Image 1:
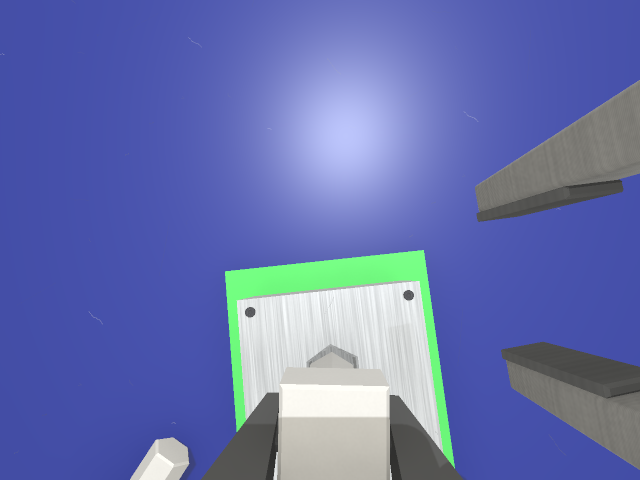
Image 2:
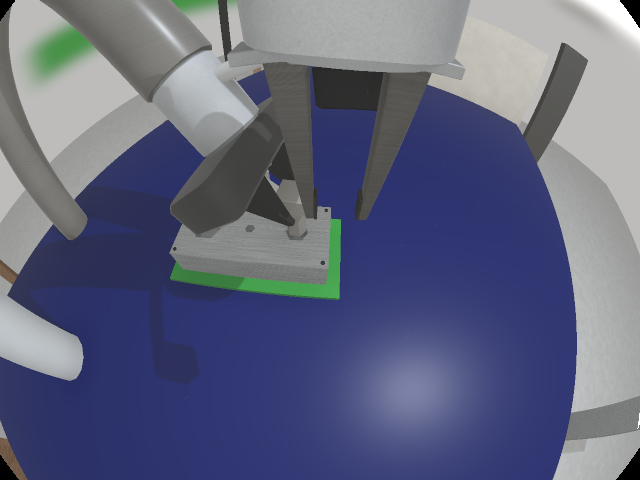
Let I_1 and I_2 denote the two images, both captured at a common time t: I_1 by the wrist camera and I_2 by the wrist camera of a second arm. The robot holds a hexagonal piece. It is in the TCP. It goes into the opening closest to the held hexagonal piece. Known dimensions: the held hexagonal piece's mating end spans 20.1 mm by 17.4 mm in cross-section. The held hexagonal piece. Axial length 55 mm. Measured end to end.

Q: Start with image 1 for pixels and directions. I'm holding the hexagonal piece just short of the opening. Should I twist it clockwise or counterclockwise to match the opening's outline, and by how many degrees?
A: Counterclockwise, 6.9 degrees.

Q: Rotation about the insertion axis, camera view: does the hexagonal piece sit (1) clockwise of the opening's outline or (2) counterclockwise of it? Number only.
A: 1

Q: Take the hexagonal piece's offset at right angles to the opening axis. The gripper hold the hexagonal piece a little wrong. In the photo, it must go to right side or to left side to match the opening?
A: Right side
